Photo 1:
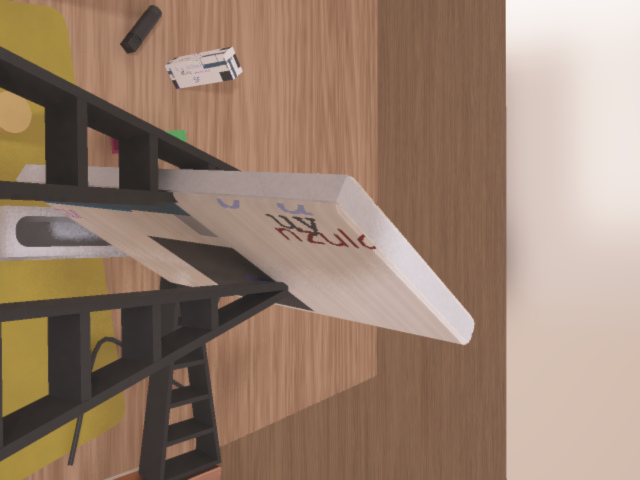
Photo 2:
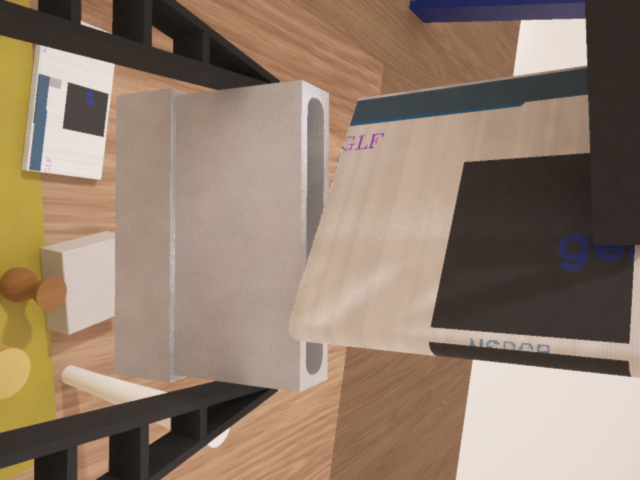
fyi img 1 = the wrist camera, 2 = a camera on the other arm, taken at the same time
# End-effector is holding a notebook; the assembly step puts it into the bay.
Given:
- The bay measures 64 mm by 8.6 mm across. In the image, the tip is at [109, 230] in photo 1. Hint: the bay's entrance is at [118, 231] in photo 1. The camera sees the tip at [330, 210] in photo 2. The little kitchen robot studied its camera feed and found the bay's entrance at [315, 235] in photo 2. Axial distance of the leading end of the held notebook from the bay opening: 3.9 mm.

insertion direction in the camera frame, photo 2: [-0.89, 0.00, 0.45]
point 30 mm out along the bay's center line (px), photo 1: [181, 228]
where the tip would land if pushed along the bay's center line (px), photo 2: [316, 211]
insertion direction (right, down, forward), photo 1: [-0.79, 0.03, 0.61]
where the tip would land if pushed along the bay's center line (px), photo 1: [102, 230]
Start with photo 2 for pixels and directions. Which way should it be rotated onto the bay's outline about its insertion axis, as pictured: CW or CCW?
CCW
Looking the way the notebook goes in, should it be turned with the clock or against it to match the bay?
Against it
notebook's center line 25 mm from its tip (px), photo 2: [433, 207]
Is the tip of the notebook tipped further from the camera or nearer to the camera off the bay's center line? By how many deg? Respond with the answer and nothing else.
6 degrees further
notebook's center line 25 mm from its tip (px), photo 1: [160, 237]
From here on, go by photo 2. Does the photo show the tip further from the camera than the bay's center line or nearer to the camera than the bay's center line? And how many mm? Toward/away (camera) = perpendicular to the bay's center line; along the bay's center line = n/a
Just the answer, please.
0 mm
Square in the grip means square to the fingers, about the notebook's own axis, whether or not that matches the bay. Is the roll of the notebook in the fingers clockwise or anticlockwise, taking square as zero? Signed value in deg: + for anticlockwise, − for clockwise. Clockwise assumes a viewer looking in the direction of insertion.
-29
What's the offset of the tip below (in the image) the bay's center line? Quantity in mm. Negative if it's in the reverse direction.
-6
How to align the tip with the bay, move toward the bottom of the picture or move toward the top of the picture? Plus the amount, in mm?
6 mm down
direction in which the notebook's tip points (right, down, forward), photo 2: [-0.84, 0.01, 0.54]
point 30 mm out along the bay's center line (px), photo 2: [442, 236]
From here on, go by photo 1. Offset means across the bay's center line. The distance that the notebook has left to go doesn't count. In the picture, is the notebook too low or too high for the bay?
It's too high in the picture.
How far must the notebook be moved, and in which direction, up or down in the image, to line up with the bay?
1 mm down
